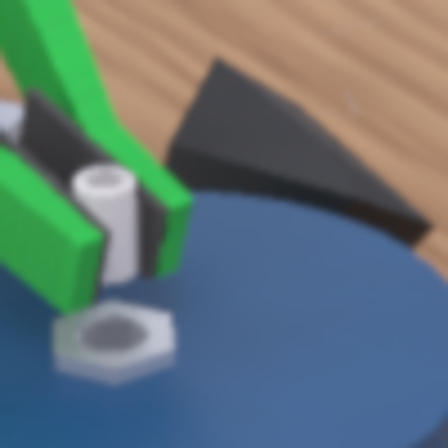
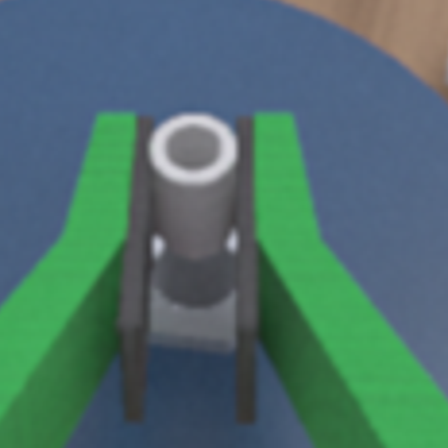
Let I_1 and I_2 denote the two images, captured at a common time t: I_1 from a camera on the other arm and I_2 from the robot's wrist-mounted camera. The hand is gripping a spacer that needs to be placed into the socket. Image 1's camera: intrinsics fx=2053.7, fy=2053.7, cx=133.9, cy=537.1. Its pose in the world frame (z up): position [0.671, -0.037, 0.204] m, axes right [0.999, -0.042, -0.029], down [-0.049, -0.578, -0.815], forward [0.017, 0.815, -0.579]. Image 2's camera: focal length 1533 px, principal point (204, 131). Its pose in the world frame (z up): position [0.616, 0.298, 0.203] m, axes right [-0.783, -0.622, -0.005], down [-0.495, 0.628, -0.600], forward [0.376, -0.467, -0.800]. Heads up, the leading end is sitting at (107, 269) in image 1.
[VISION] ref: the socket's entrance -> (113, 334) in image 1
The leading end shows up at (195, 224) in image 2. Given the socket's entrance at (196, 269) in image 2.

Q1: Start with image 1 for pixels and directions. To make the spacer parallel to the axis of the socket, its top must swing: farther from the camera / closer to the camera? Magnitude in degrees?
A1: closer, 0.2°
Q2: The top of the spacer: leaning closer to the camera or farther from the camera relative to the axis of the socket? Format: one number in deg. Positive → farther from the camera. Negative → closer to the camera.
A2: 0.2
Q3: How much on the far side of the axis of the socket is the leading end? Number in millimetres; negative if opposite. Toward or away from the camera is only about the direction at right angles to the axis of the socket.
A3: 0.5
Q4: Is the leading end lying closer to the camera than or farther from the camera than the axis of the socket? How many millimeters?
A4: farther, 0.5 mm
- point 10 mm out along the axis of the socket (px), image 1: (110, 273)
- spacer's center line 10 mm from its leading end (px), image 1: (105, 206)
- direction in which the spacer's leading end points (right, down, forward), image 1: [0.03, 0.82, 0.58]
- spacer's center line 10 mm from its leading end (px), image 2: (193, 170)
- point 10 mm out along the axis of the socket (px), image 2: (195, 221)
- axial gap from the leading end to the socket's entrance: 10.5 mm
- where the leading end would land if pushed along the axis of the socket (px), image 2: (196, 274)
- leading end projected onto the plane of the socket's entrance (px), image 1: (110, 332)
